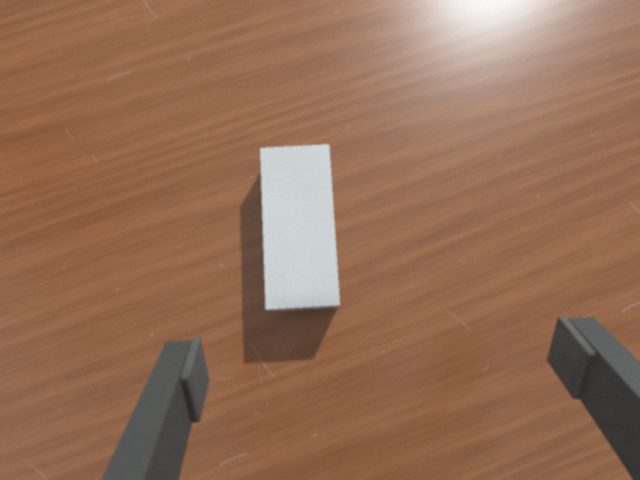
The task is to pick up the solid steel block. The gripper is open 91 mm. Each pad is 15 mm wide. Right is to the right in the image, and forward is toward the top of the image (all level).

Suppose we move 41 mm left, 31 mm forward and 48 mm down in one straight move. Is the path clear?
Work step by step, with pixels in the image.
Path of the gripper's tip: (379, 348) to (251, 261)
Height above the table: 44 mm to -4 mm
After 58 mm, a finger hits the table at (397, 281).
Answer: No

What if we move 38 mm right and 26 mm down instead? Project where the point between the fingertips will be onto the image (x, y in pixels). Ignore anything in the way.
(486, 345)

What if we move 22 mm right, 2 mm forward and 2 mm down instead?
(460, 338)

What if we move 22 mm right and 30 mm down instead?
(434, 346)

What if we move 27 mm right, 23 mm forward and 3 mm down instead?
(473, 264)

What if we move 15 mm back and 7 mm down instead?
(377, 403)

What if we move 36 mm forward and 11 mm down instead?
(371, 224)
